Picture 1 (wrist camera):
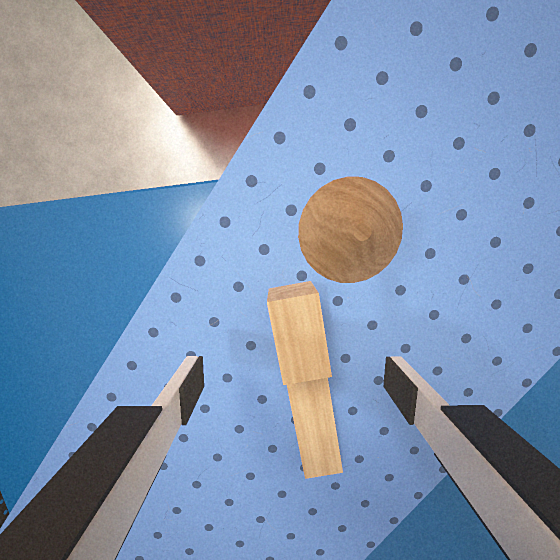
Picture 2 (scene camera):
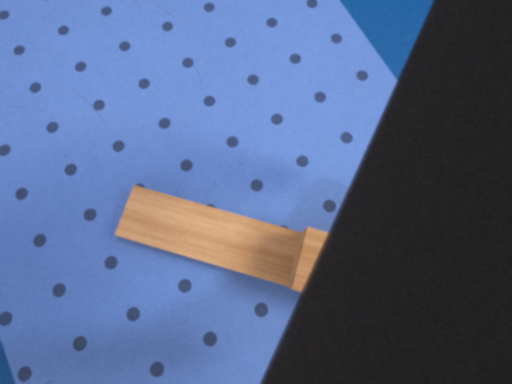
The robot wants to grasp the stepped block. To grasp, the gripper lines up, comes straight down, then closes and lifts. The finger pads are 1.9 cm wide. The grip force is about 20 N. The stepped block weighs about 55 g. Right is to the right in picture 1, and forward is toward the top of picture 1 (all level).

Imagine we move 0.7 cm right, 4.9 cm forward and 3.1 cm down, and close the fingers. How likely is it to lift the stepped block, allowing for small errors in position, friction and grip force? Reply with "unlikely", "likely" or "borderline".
unlikely

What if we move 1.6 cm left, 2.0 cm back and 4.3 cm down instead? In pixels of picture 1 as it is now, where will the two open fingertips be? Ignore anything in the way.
(199, 365) and (336, 365)

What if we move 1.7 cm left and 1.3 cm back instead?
(174, 392) and (352, 391)

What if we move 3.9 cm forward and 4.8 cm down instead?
(219, 285) and (360, 285)

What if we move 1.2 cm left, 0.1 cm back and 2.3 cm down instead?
(195, 354) and (350, 354)
